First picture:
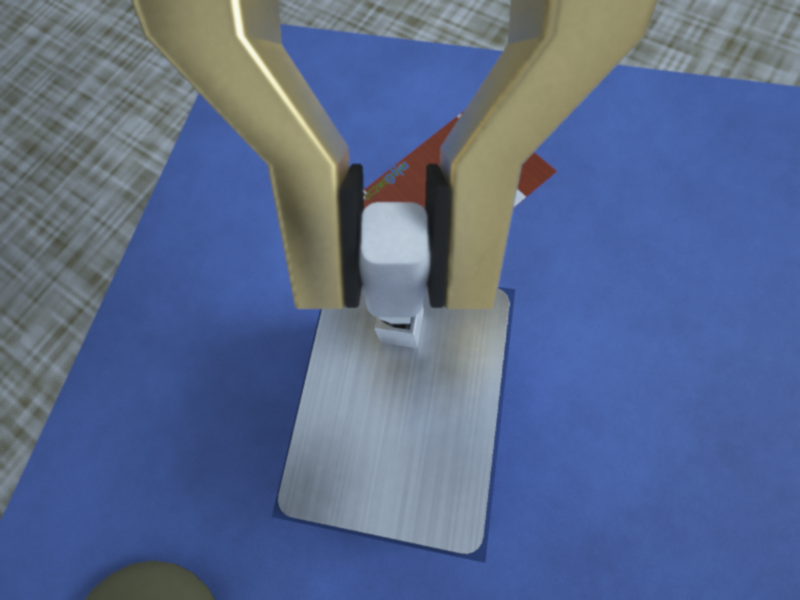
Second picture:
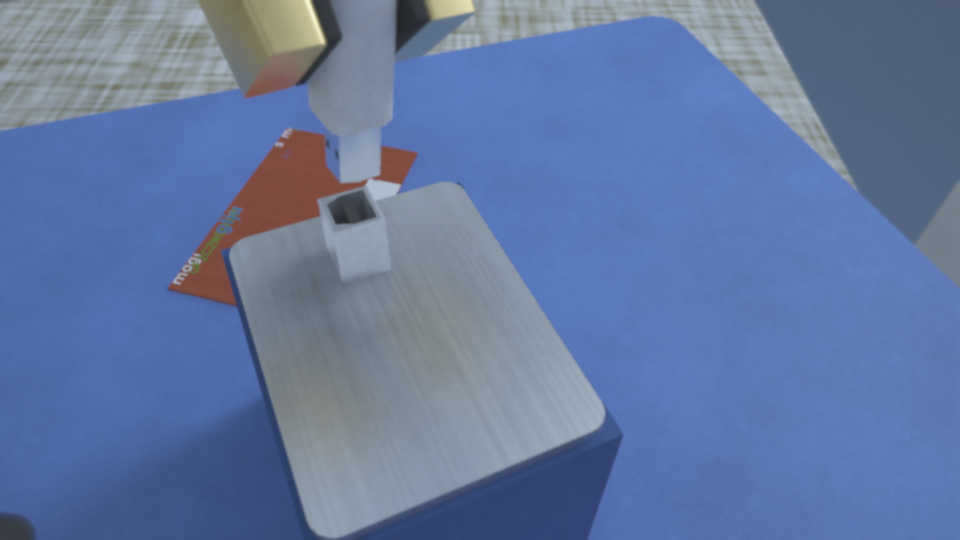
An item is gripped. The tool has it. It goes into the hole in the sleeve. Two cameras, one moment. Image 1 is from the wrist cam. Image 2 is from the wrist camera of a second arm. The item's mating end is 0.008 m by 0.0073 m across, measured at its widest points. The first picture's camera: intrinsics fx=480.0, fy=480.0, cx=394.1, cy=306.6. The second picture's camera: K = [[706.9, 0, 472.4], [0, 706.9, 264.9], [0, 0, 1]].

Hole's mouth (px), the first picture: (397, 311)
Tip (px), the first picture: (394, 307)
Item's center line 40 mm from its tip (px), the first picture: (394, 233)
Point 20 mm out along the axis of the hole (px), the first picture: (389, 284)
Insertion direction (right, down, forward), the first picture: [0.10, 0.31, 0.94]
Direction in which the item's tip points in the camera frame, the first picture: [0.00, 0.29, 0.96]
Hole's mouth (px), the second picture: (350, 208)
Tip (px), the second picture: (351, 169)
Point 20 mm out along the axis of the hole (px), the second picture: (337, 125)
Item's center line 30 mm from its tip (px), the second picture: (349, 13)
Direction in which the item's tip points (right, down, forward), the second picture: [-0.11, 0.69, 0.71]
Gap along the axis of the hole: 11.7 mm
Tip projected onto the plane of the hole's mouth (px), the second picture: (358, 215)
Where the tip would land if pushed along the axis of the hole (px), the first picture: (399, 321)

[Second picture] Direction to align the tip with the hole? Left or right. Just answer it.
Left

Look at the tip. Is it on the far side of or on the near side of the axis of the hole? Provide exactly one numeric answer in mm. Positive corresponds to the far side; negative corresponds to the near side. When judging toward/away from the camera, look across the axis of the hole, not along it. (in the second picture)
-2.3

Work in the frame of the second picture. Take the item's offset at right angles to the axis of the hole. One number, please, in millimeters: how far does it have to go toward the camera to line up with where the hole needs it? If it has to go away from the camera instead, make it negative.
-2.3 mm

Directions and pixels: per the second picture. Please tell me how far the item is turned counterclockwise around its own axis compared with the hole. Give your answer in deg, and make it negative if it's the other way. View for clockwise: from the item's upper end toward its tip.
+10

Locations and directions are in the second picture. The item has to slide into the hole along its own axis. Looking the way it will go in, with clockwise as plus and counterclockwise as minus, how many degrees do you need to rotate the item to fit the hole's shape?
+10°

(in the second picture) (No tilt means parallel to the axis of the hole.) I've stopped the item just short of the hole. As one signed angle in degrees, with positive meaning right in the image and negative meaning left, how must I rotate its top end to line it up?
-6°
